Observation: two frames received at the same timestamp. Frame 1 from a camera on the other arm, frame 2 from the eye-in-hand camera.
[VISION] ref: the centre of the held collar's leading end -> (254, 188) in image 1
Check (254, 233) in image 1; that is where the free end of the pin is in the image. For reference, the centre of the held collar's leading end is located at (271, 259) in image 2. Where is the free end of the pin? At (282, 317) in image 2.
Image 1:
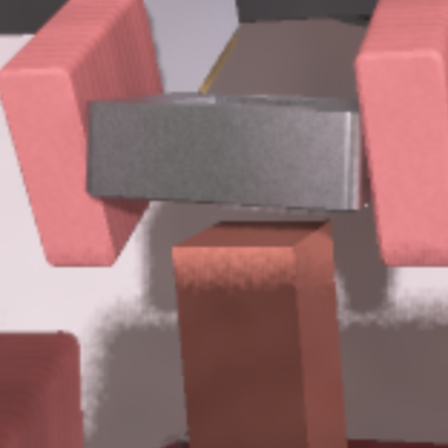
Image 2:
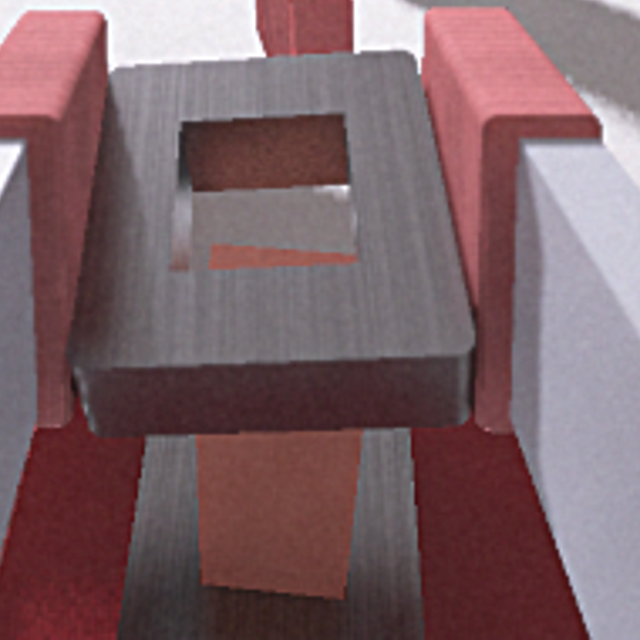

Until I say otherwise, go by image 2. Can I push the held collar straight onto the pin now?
No. Swing the held collar's back end 5° to the right and 4° away from the viewer, pivoting on its leading end. Turn it 4° clockwise, as seen from its back end. Shift the held collar 1 mm to the right and 2 mm toward the viewer. Then slide it straight on.
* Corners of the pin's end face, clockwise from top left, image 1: (172, 247), (219, 221), (330, 220), (293, 246)
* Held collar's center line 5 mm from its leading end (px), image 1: (255, 144)
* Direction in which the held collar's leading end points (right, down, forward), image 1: [-0.03, 1.00, 0.06]
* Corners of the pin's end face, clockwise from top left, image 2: (211, 243), (360, 254), (366, 404), (194, 388)
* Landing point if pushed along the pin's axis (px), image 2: (270, 299)
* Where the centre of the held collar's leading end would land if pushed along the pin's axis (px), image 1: (258, 236)

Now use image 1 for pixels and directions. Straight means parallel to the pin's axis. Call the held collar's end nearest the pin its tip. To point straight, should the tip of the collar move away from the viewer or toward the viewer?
away

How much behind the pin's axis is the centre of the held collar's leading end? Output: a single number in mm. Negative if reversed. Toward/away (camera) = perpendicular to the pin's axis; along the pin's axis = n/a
-2

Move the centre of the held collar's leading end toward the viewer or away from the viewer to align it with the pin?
Away
